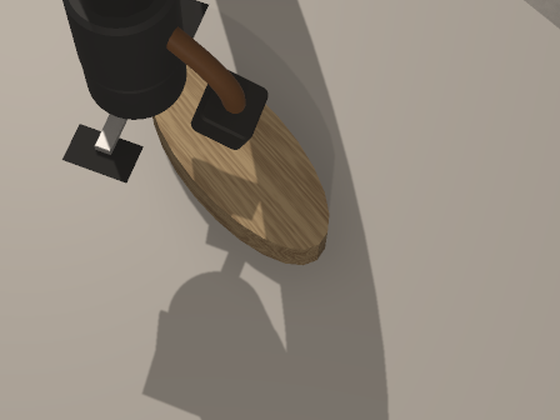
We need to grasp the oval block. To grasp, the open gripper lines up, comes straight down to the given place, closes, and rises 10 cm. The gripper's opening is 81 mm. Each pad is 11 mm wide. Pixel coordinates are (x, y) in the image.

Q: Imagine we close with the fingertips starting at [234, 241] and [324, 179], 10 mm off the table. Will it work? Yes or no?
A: Yes
